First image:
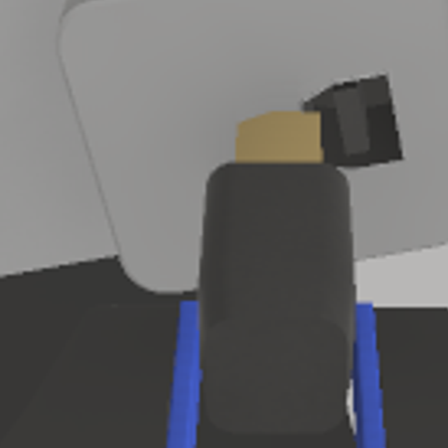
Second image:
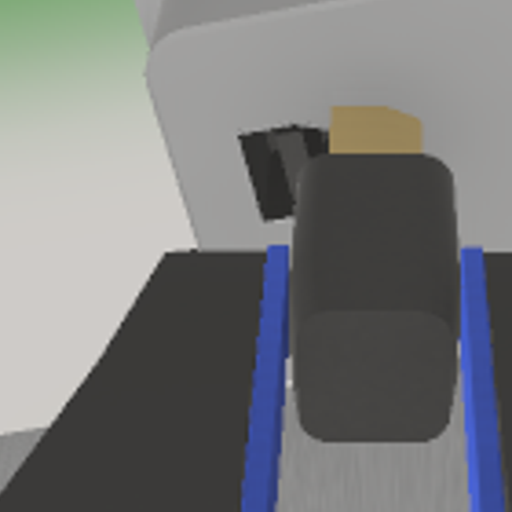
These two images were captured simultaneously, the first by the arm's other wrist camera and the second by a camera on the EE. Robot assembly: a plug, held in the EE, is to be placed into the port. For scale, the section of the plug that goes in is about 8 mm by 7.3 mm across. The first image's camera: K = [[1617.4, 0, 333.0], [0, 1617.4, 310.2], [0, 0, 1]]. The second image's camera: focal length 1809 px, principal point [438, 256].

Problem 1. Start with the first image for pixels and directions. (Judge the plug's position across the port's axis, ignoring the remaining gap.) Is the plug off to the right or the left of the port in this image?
The left
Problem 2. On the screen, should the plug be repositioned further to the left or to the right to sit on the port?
It should be repositioned further to the right.
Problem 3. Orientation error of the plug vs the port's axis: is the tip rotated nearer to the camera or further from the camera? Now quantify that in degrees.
Nearer, 2.3°
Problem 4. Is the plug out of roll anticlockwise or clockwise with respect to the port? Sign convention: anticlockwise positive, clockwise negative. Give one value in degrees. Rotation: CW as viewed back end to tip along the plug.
-12.4
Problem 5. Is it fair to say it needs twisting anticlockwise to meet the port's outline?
Yes
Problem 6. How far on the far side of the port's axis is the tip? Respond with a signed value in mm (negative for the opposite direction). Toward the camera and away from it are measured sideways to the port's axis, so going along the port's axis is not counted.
2
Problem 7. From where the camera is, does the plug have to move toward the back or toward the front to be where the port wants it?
front
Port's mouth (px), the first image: [351, 125]
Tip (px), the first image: [278, 150]
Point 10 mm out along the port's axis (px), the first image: [356, 179]
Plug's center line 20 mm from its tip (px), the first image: [277, 275]
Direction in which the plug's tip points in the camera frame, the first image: [-0.02, -0.58, 0.82]
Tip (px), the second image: [376, 148]
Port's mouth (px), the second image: [296, 170]
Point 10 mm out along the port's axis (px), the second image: [291, 235]
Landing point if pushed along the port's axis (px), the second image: [376, 146]
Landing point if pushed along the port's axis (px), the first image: [278, 148]
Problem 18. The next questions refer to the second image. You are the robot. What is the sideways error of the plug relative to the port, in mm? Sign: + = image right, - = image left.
+6 mm
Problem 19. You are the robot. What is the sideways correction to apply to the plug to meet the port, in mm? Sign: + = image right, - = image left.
-6 mm
